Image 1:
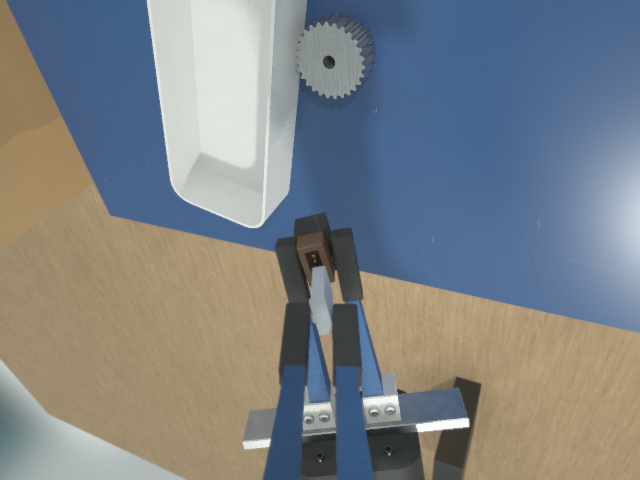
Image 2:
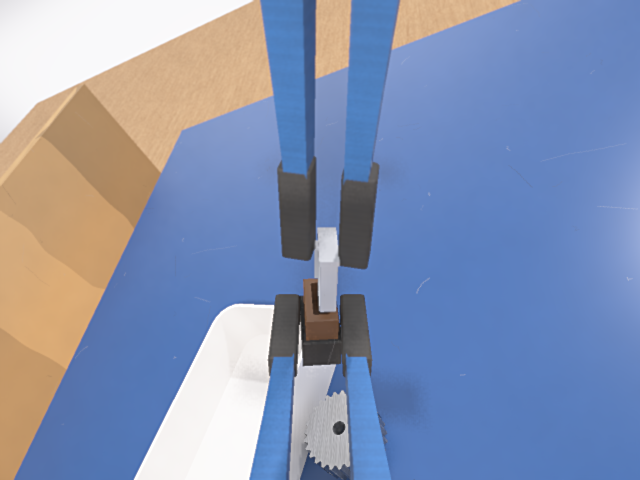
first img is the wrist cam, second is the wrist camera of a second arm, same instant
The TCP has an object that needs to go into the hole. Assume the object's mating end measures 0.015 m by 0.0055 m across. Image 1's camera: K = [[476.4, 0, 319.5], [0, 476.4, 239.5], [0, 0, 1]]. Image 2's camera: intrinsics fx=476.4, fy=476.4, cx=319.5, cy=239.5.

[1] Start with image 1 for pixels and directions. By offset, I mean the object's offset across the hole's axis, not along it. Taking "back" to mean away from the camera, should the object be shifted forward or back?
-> forward
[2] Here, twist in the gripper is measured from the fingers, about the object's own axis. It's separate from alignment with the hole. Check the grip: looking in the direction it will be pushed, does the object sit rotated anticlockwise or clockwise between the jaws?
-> It sits rotated anticlockwise between the jaws.
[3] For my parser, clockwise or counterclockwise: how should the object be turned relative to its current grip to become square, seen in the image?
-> clockwise
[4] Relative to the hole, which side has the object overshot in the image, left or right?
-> Right
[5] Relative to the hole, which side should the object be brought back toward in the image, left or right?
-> Left
